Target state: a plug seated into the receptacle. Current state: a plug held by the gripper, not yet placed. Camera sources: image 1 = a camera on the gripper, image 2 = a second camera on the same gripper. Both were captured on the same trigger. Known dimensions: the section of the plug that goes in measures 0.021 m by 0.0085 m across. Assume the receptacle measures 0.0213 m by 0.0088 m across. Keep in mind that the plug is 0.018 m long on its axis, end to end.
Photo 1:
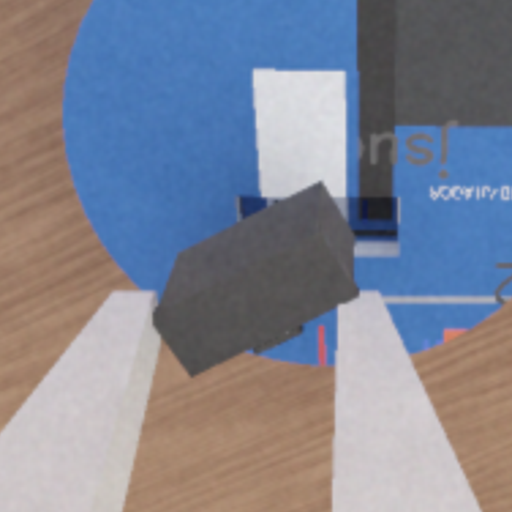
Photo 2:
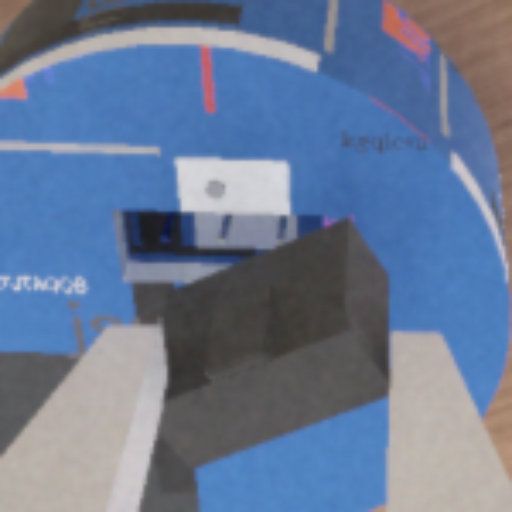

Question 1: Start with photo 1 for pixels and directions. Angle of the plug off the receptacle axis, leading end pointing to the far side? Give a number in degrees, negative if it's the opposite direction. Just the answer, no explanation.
5
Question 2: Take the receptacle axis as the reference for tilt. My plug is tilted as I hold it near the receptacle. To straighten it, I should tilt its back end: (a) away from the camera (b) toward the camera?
a
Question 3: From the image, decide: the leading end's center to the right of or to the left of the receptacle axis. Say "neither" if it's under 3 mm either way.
Left
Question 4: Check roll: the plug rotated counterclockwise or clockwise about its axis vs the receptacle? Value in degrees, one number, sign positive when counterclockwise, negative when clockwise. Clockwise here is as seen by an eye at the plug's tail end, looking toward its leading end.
28
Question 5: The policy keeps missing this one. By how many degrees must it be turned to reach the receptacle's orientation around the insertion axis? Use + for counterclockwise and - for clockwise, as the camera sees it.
-28°
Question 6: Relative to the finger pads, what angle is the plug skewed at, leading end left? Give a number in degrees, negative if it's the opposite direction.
-1
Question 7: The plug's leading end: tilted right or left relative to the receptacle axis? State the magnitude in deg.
1 deg right
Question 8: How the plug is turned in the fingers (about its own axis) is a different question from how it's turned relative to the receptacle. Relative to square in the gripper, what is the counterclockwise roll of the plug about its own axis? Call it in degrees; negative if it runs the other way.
28
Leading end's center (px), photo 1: (266, 243)
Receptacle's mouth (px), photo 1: (319, 226)
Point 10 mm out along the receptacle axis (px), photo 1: (316, 266)
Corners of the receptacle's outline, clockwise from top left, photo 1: (235, 196), (400, 197), (399, 256), (240, 255)
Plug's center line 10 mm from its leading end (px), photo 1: (259, 278)
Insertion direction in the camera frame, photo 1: [-0.05, -0.59, 0.80]
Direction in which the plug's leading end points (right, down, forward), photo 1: [-0.04, -0.51, 0.86]
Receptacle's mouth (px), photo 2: (220, 248)
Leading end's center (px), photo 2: (279, 282)
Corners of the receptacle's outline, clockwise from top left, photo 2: (112, 209), (322, 215), (324, 286), (122, 280)
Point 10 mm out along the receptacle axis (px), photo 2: (209, 303)
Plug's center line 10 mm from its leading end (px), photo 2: (272, 348)
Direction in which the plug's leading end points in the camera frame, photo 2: [-0.05, -0.72, 0.70]
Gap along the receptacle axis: 5.2 mm
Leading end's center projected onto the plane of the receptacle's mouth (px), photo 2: (283, 254)
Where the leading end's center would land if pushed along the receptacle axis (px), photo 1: (269, 223)
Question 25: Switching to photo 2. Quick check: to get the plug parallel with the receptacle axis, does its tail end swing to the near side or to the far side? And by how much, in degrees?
5 deg to the near side
